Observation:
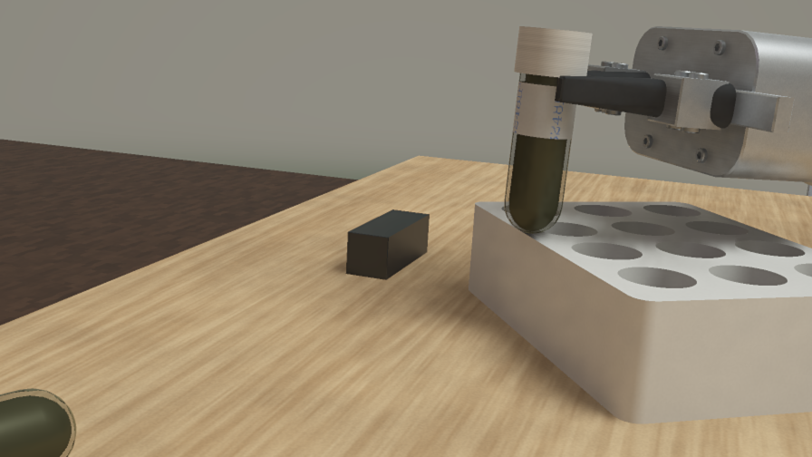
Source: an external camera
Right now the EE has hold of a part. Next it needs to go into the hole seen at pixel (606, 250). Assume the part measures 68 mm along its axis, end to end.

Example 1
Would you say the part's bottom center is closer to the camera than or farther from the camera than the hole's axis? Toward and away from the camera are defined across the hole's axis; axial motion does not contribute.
Farther
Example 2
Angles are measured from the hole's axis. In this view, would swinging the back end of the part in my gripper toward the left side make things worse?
No
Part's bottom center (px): (529, 232)
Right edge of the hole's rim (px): (642, 254)
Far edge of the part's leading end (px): (529, 231)
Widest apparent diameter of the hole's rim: 71 px
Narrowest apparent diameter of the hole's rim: 16 px
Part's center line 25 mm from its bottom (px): (538, 160)
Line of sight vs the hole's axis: 77 deg
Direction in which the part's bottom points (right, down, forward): [-0.10, 0.97, 0.21]
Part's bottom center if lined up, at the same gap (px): (607, 248)
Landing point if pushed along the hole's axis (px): (529, 234)
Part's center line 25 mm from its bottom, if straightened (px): (536, 159)
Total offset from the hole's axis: 29 mm
